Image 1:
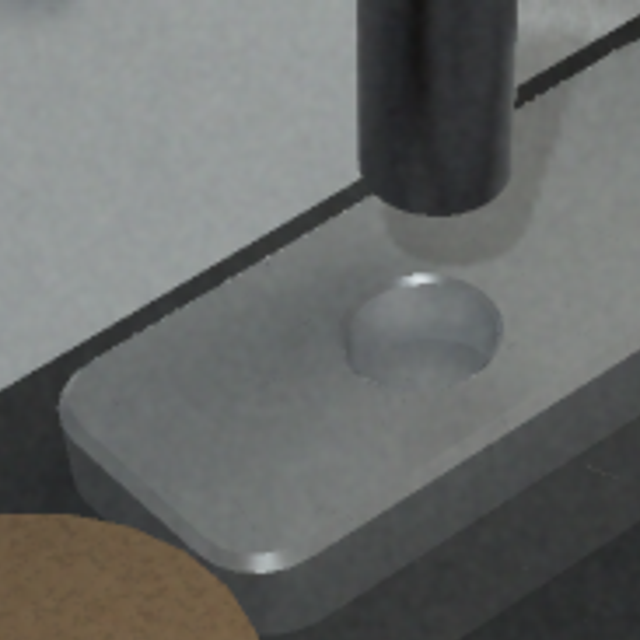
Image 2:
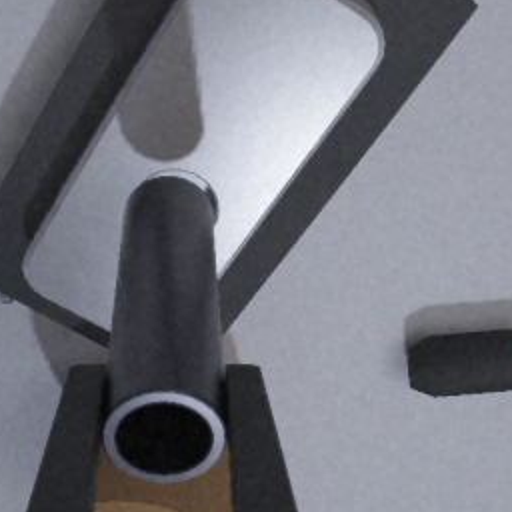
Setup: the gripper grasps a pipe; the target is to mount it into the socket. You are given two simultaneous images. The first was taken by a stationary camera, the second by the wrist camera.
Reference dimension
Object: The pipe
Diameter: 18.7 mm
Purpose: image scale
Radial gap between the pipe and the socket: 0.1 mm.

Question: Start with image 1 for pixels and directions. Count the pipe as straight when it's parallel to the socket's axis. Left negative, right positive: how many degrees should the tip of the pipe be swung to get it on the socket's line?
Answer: 5°
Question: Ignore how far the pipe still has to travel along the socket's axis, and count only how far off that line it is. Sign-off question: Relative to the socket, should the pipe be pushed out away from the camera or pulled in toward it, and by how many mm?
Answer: In toward the camera, 7.9 mm
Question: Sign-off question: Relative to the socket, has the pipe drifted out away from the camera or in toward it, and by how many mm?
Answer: Out away from the camera, 7.9 mm
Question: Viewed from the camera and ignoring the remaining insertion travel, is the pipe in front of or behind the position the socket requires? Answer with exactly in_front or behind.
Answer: behind
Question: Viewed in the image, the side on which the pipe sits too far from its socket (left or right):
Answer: Right
